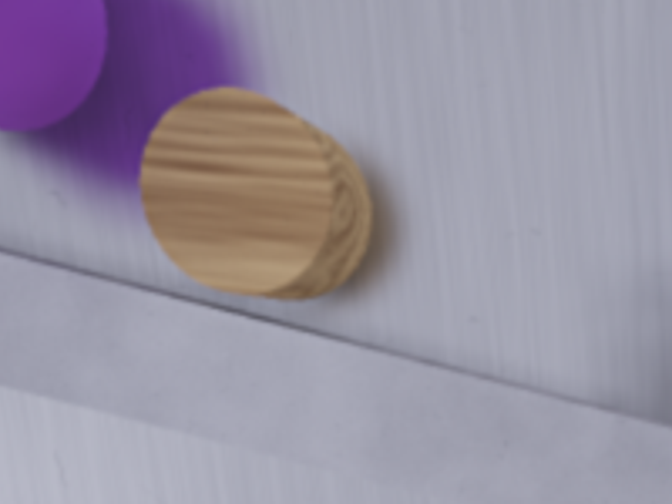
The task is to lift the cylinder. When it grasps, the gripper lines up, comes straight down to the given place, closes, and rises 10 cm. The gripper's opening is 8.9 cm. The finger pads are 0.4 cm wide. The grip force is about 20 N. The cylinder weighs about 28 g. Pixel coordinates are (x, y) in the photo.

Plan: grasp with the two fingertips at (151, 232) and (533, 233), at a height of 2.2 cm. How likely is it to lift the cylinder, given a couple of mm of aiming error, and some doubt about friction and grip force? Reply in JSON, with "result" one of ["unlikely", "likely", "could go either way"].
{"result": "could go either way"}
